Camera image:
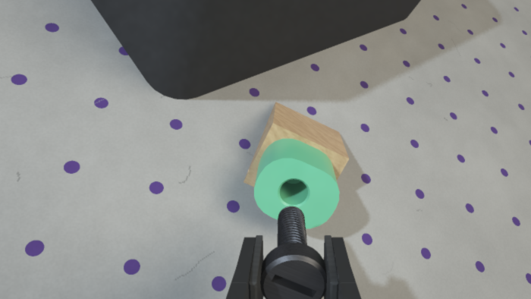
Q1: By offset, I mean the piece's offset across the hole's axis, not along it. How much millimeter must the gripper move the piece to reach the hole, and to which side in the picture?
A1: 1 mm to the right
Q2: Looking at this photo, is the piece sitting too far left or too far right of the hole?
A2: It's sitting too far left.
